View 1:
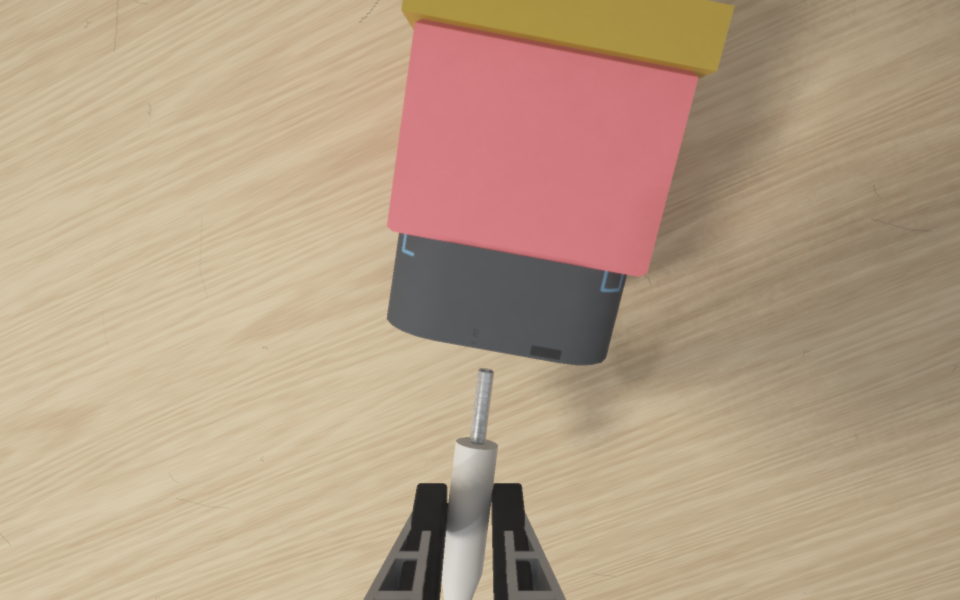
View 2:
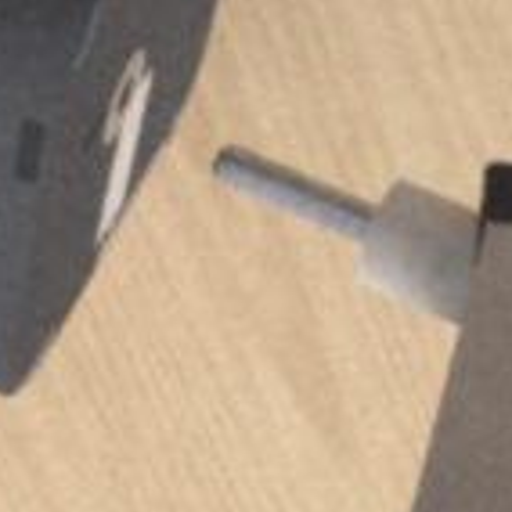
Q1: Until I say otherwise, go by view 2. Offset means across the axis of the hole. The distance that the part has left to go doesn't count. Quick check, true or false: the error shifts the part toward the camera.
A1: True
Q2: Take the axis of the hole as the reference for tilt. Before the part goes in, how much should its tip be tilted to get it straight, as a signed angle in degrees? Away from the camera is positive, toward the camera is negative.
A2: -13.3°
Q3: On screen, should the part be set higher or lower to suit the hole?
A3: higher
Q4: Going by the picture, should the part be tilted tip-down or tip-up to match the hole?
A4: tip-down
